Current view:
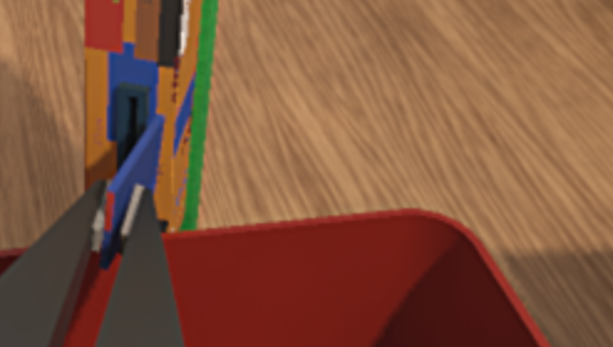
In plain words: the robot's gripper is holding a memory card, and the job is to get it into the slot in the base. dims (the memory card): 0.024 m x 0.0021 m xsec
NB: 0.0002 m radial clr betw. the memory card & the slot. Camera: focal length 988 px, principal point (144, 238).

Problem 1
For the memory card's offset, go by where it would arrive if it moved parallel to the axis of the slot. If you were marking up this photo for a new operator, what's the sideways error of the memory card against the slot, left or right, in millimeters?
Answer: Right, 7.3 mm
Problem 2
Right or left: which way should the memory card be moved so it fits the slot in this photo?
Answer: left
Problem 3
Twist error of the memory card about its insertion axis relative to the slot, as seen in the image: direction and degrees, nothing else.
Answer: clockwise 4°
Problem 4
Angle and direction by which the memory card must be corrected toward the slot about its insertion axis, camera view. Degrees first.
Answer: 4° counterclockwise
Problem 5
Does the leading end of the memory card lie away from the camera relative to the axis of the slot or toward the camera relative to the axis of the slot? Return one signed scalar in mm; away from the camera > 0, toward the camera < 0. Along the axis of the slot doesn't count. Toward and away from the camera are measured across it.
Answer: -2.5
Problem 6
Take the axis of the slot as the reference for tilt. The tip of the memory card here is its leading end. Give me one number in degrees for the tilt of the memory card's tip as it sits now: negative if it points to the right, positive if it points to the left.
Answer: -7°
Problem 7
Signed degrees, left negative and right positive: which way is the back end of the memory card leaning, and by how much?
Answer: -7°
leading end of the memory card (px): (156, 153)
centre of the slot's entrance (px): (131, 137)
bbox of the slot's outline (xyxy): [125, 96, 137, 176]
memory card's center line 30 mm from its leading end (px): (110, 226)
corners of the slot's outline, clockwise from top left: (127, 96), (137, 98), (134, 176), (125, 174)
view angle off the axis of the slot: 38°
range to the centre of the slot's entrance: 25.1 cm
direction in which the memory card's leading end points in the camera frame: [0.35, -0.61, 0.71]
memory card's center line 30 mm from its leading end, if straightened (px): (125, 231)
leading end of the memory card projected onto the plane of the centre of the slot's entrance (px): (160, 141)
